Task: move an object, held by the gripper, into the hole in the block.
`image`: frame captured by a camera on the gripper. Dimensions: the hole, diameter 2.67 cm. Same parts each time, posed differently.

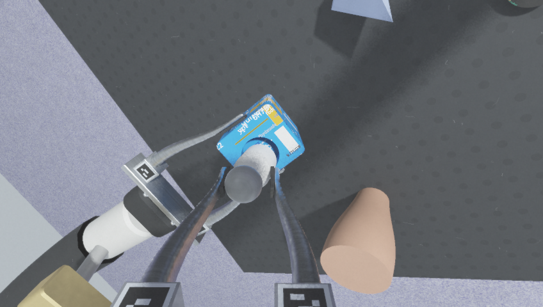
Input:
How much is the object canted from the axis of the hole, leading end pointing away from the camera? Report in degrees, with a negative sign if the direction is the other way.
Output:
0

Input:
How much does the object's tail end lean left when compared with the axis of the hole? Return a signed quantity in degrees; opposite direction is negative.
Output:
10

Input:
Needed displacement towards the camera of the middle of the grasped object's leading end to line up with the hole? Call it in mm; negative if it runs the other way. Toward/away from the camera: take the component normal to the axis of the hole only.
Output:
2

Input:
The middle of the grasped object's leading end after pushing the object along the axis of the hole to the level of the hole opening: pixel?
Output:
[260, 158]

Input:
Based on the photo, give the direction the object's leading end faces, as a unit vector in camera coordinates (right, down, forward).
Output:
[0.17, -0.28, 0.95]

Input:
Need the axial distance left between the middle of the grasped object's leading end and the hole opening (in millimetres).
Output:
3

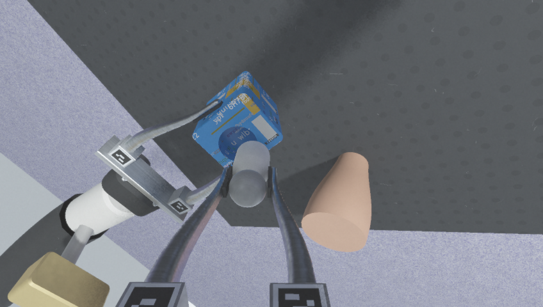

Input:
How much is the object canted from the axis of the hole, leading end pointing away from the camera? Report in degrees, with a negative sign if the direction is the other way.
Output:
5

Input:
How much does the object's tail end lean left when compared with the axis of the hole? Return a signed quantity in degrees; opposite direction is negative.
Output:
4

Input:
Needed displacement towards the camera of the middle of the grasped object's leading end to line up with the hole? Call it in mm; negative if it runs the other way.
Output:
7

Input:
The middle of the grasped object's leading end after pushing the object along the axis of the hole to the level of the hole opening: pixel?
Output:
[253, 153]

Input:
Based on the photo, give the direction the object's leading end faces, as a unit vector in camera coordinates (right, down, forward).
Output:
[0.01, -0.39, 0.92]

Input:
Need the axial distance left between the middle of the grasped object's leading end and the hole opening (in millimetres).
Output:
4

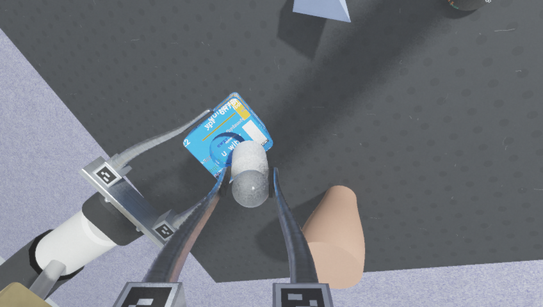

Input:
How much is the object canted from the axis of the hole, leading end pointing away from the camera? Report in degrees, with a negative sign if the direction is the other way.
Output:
-8

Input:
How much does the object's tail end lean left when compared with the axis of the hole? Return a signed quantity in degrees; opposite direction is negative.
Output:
1

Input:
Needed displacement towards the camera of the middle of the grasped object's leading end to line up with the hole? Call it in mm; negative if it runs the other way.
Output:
3

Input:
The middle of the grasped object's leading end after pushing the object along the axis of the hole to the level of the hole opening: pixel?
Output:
[249, 154]

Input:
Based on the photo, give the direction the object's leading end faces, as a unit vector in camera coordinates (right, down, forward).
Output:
[-0.09, -0.40, 0.91]

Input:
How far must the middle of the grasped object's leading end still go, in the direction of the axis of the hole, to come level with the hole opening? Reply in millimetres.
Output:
Hard to tell from this far: probably 0 to 15 mm. A closer look would help.

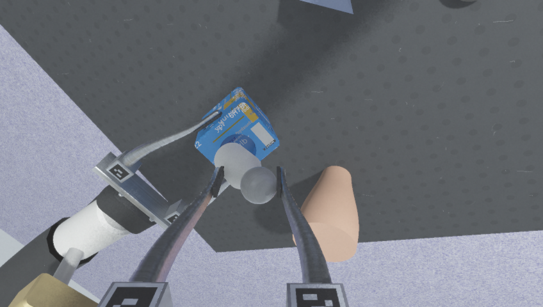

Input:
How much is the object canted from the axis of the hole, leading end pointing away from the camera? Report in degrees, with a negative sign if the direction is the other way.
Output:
1

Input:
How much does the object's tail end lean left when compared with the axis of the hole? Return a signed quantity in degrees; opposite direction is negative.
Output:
-20

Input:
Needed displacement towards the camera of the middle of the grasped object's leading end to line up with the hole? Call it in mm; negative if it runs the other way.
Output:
-1

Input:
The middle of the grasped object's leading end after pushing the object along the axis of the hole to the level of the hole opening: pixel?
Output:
[230, 150]

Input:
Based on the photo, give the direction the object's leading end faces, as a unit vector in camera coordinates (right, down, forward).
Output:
[-0.48, -0.33, 0.81]

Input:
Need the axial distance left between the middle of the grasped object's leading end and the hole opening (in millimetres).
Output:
14

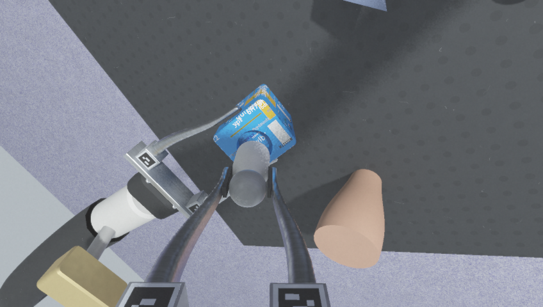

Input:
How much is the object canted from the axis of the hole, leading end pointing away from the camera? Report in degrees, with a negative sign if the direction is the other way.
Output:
0

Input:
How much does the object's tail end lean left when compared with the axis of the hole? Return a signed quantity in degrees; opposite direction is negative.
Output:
0

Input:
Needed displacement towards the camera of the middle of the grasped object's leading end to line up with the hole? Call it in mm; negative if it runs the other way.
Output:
0

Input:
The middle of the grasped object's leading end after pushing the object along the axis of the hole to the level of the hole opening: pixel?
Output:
[254, 147]

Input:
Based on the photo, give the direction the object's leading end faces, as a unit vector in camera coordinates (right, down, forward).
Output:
[0.01, -0.39, 0.92]

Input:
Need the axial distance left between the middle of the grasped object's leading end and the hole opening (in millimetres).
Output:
16

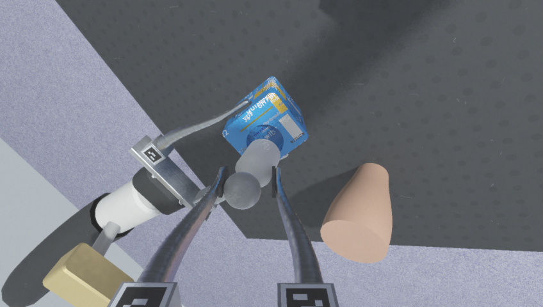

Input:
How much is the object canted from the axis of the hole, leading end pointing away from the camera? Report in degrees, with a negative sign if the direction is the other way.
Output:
-5

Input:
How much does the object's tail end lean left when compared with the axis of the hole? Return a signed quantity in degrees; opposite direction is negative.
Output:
14

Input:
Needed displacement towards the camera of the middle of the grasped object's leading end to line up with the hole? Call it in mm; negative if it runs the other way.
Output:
4

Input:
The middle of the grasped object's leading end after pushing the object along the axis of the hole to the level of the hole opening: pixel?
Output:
[264, 146]

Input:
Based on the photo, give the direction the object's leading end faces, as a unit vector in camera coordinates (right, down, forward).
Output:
[0.25, -0.47, 0.85]

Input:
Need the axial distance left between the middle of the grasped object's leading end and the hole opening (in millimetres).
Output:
12

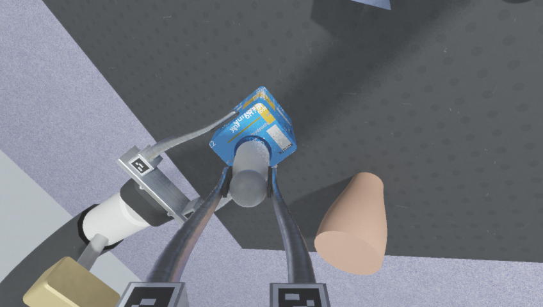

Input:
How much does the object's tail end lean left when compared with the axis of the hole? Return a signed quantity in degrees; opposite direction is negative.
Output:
0

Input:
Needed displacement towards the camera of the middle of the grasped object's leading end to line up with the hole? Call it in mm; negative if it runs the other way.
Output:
0

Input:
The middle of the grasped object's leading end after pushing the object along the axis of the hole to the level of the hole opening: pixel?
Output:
[253, 153]

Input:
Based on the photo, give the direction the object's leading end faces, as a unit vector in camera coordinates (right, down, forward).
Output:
[-0.01, -0.39, 0.92]

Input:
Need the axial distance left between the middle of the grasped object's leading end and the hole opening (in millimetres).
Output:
5

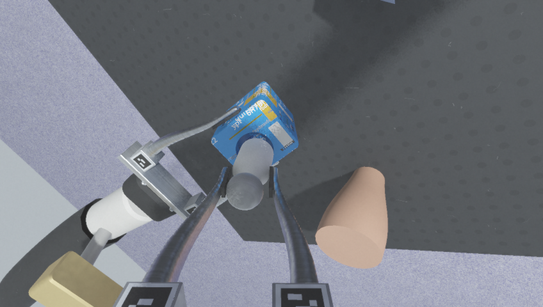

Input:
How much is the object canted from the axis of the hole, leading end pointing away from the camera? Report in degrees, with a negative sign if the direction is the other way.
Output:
-5

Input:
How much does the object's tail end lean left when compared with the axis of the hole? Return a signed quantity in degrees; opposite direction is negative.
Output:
5

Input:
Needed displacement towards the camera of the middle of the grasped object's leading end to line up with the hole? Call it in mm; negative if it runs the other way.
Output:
0

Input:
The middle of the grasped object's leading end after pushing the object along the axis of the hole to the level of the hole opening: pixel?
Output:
[257, 149]

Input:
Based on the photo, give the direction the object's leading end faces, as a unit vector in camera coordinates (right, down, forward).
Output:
[0.11, -0.48, 0.87]

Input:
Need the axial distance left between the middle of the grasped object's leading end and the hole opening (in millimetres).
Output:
5
